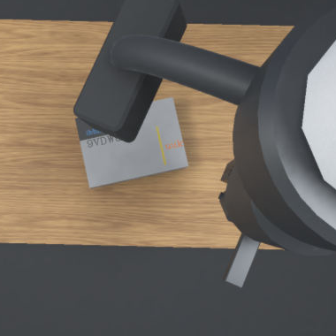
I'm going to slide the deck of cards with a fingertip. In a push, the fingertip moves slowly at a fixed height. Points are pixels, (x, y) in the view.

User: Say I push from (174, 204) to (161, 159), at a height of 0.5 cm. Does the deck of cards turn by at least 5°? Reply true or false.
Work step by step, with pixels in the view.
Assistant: In the view, it goes mostly up.
The center of mass is at (131, 143).
The push's line passes right of the center of mass.
Pushing up, right of the center of mass, turns it counterclockwise.
Answer: true
